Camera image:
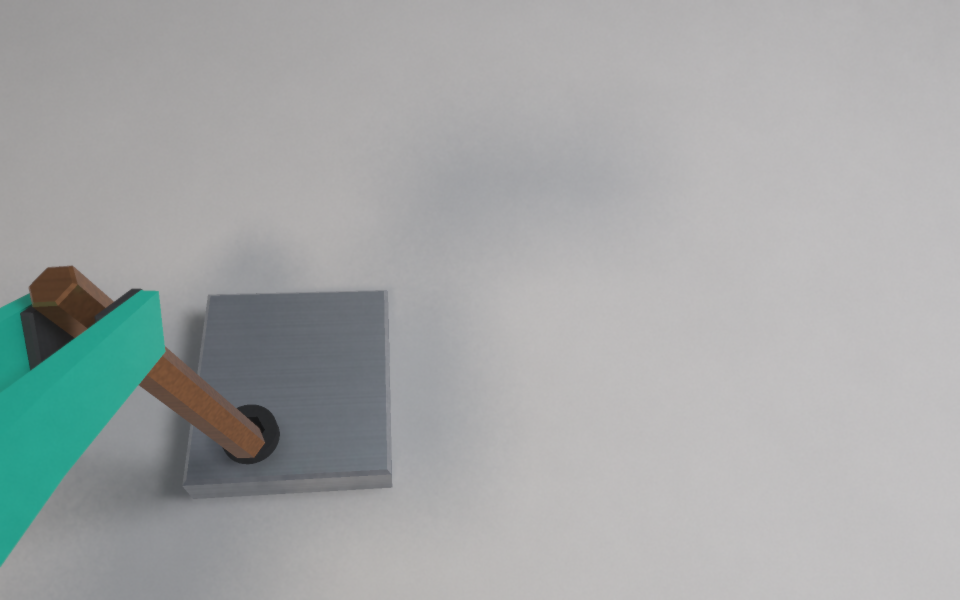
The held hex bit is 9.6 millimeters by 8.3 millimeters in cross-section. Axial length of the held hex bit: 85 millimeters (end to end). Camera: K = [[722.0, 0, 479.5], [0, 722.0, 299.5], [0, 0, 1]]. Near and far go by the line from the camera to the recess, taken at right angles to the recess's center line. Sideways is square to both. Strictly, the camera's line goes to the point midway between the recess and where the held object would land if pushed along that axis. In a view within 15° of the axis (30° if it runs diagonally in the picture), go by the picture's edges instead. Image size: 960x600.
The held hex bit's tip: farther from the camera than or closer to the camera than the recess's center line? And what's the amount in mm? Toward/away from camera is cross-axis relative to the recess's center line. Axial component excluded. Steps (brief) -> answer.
Lower end at [249, 443], recess at [247, 430]
Gap along the axis ≈ 11.6 mm
Pushed straight in, it lands at [256, 458]
Its miss has a component of 28.7 px closer to the camera
Scale that way ≈ 3.13 px/mm
Offset = 28.7 / 3.13 = 9.2 mm
=> 9.2 mm closer
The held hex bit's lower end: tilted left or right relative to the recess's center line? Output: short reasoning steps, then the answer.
Lower end at [249, 443]
50 mm back along its center line: [154, 367]
If it were straight, that would be at [206, 360]
The difference has a component of 50.8 px left
At about 4.98 px/mm, that's 50.8 / 4.98 = 10.2 mm
Its top leans asin(10.2 / 50) = 12° that way, so its lower end points right
=> right
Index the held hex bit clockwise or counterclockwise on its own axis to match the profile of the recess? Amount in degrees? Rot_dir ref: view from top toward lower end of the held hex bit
6° counterclockwise
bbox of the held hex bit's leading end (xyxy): [235, 431, 262, 456]
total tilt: 13°
